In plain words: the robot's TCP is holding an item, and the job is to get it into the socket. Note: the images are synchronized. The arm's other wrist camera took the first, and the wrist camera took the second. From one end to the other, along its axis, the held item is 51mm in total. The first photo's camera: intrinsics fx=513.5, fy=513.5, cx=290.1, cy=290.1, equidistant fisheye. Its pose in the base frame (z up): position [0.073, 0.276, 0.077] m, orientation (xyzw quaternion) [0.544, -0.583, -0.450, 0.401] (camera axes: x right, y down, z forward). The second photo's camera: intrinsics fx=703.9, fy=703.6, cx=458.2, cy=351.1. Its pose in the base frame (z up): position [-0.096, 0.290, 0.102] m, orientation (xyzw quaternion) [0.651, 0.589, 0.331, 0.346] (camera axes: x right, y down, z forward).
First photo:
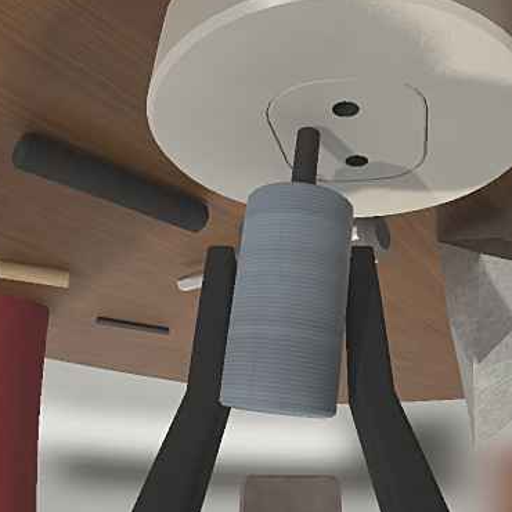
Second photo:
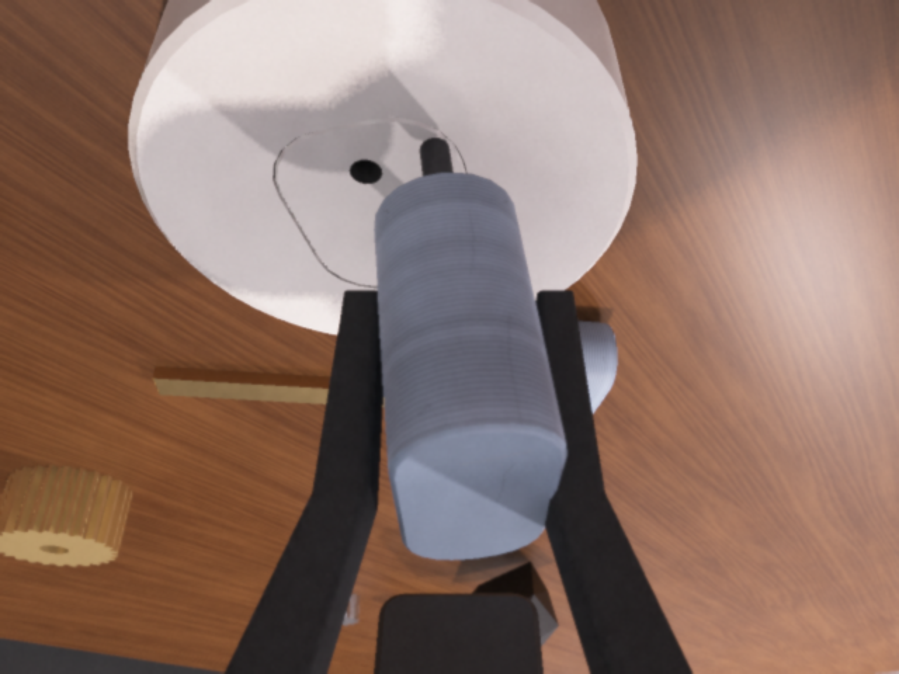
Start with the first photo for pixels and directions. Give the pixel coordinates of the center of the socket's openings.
(351, 137)
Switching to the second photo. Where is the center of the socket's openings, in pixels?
(385, 215)
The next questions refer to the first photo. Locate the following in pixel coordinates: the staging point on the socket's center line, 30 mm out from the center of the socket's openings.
(355, 283)
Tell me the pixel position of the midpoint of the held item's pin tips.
(307, 156)
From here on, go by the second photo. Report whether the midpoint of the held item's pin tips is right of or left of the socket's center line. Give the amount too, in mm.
Right, 8.0 mm
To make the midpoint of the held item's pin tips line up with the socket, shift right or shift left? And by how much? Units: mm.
Left, 8.0 mm
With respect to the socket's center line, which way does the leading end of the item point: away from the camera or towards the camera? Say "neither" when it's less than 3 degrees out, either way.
neither
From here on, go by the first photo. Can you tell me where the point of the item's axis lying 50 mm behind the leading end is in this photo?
(279, 407)
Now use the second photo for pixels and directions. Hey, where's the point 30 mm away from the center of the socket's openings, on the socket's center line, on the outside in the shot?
(377, 372)
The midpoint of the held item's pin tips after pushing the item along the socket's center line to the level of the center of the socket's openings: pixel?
(436, 189)
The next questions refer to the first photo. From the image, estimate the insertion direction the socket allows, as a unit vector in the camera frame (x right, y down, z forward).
[0.02, -0.96, 0.27]
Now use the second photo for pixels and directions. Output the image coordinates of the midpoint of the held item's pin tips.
(436, 196)
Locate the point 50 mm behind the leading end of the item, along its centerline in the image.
(475, 499)
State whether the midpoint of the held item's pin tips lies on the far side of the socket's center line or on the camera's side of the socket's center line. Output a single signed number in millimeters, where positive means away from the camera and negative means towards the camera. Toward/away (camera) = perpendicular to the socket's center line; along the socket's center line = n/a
-6.1
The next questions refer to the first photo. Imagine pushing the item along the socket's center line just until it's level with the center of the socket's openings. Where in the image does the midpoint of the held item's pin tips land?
(307, 150)
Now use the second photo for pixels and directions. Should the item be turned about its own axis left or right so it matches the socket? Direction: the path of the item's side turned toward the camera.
Left
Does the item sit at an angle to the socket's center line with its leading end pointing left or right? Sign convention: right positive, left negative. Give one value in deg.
-5
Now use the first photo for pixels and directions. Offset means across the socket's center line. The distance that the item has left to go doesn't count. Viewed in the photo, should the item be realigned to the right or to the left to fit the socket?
Right
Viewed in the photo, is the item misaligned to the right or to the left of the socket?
Left
